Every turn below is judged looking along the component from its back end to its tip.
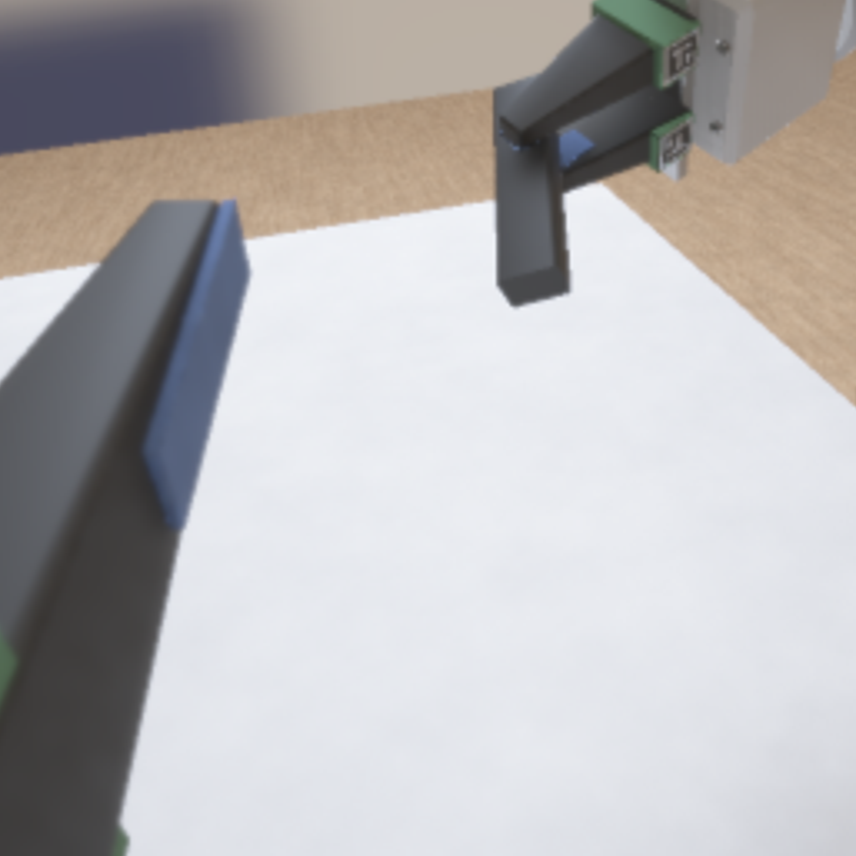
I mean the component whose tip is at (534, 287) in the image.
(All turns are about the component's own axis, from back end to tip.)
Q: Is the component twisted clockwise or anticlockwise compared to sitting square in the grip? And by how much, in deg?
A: clockwise, 18°
